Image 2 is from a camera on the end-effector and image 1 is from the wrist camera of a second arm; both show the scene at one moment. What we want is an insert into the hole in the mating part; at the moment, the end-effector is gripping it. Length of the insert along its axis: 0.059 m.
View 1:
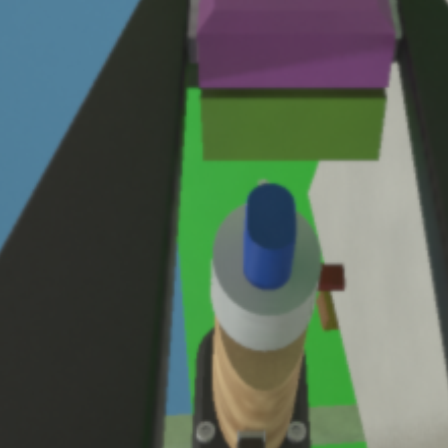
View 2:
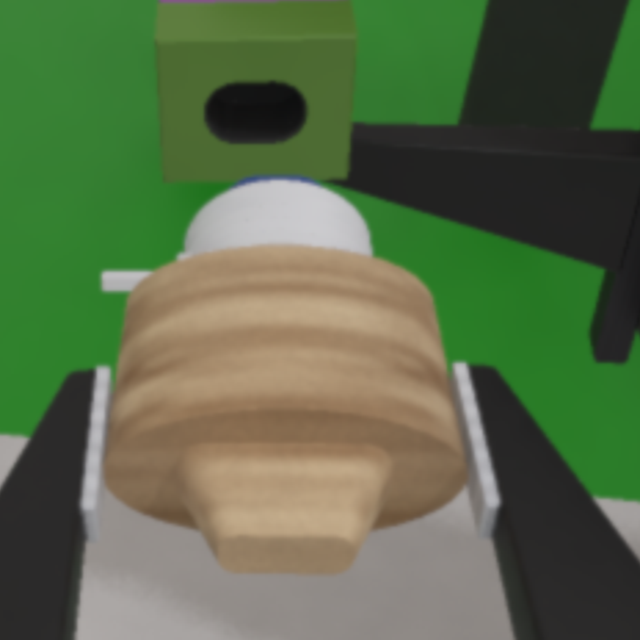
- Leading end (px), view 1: [271, 215]
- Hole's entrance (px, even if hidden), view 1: [287, 86]
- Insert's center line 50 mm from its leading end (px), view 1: [254, 371]
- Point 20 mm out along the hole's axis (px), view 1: [284, 179]
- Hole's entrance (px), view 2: [255, 113]
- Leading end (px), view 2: [275, 203]
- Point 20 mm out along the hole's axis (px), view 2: [259, 189]
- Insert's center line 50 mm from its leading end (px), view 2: [283, 480]
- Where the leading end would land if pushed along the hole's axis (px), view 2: [268, 100]
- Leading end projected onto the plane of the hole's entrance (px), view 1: [274, 96]
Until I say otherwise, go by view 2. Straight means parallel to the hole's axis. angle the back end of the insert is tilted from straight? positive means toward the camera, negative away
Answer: +3°
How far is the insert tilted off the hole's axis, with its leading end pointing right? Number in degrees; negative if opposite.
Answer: 1
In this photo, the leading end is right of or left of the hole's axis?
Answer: Right
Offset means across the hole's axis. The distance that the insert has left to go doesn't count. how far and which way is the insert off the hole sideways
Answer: 2.0 mm right
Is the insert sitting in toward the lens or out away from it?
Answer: in
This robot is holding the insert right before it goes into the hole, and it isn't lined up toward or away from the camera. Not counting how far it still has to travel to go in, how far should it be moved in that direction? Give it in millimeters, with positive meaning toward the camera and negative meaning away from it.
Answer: -1.8 mm
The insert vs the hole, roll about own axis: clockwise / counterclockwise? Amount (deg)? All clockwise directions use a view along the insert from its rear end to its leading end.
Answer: 0°
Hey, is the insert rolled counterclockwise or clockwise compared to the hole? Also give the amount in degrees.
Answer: 0°
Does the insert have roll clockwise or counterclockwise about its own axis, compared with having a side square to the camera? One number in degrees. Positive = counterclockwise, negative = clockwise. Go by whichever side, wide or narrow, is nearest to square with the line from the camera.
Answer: -2
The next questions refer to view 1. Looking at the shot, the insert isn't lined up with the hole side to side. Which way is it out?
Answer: Left
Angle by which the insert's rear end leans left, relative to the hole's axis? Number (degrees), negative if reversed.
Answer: 3
